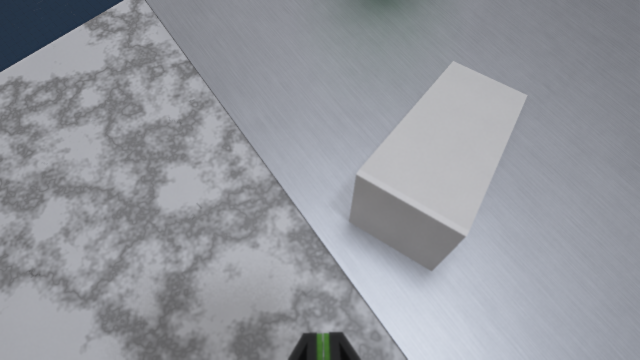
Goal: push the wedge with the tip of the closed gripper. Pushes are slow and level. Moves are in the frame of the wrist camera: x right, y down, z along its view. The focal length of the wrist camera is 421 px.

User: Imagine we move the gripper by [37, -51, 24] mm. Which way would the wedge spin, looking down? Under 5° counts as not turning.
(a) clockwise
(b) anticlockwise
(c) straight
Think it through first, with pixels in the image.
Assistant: The push goes from [323, 346] to [433, 165].
In the image, it goes mostly up.
The center of mass is at [436, 164]. Projected to the push's height, it's at [450, 137].
The push's line passes through the center of mass.
Pushing up, through the center of mass, slides it with almost no turn.
Answer: c
